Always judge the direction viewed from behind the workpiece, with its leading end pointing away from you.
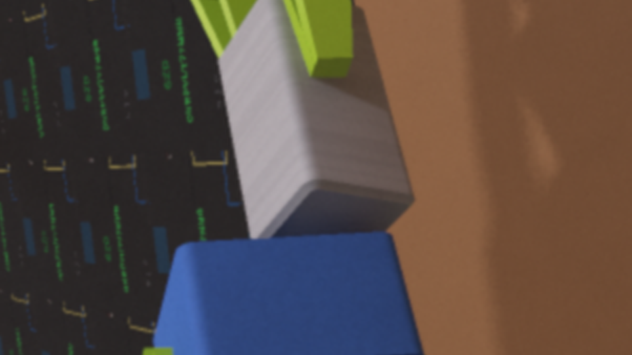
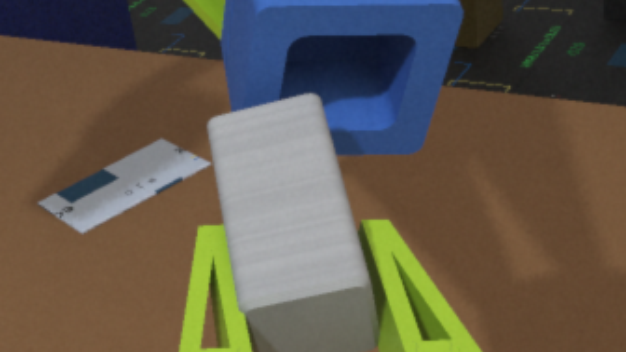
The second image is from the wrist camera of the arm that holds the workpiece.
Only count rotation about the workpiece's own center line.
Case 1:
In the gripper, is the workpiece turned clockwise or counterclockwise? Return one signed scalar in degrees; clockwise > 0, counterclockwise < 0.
-17
